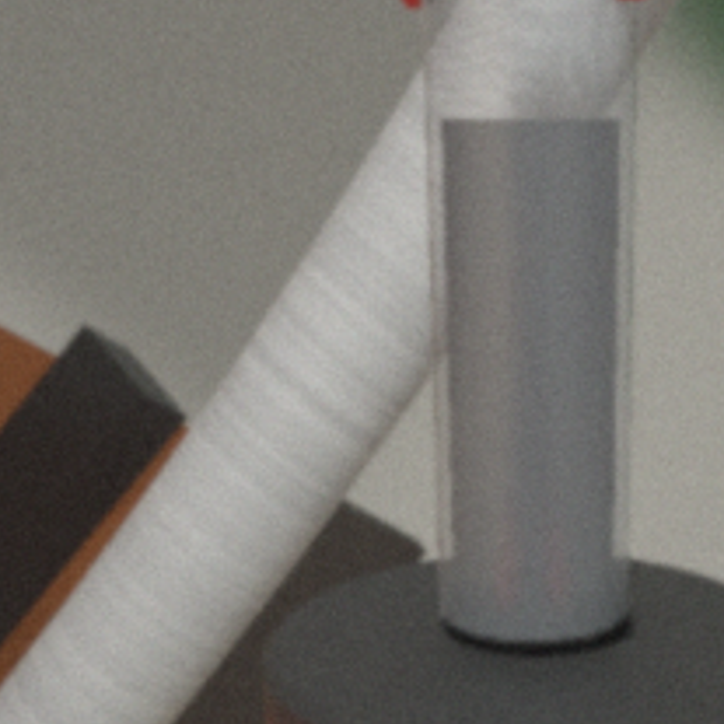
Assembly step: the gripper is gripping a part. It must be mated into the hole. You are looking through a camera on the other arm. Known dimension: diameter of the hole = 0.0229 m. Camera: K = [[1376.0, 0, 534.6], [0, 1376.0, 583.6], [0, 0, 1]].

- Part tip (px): (533, 614)
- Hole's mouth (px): (539, 618)
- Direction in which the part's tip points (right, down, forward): [0.01, 0.95, 0.33]
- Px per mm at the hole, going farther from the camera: 3.0
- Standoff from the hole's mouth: 1.6 mm
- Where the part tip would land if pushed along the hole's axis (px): (533, 627)
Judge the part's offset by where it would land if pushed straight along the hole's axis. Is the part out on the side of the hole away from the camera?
No
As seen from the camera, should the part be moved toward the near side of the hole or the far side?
far
